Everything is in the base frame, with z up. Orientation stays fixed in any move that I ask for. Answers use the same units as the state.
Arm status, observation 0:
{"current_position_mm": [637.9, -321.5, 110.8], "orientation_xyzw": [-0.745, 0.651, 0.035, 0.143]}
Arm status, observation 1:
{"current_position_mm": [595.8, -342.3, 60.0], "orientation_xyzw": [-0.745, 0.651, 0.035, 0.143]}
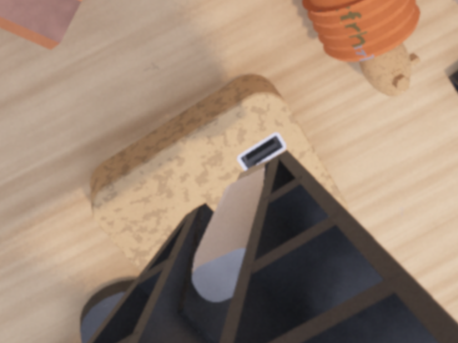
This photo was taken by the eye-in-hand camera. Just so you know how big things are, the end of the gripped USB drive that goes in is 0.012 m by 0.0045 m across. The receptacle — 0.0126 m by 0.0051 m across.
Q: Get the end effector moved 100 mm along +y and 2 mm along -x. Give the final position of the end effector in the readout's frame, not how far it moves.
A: [593.8, -242.3, 60.0]

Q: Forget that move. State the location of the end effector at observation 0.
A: [637.9, -321.5, 110.8]
